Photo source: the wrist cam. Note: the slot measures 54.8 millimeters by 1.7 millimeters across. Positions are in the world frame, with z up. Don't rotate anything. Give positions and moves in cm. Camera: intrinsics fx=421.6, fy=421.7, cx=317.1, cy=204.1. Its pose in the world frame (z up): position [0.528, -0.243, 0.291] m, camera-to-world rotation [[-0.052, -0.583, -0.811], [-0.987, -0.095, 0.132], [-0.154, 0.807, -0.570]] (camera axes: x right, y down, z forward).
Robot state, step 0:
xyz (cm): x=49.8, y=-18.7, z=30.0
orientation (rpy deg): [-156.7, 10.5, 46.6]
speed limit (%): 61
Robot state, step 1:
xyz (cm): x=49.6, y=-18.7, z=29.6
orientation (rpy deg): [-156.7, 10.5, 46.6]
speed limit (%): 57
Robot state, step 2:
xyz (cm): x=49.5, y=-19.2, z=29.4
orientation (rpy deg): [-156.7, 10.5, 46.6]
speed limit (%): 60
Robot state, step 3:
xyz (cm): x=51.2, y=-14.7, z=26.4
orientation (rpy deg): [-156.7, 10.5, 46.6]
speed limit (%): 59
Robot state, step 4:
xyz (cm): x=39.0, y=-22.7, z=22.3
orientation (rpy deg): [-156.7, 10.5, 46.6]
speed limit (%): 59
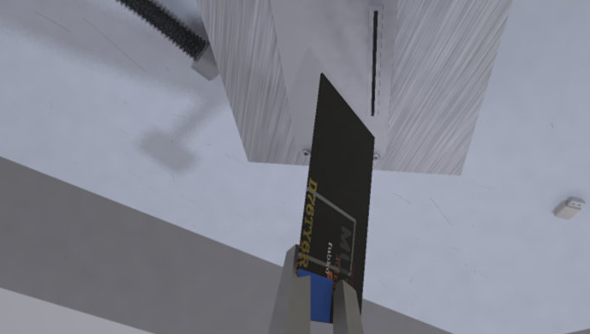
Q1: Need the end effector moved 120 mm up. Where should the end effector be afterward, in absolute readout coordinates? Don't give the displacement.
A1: x=39.0, y=-22.7, z=34.3
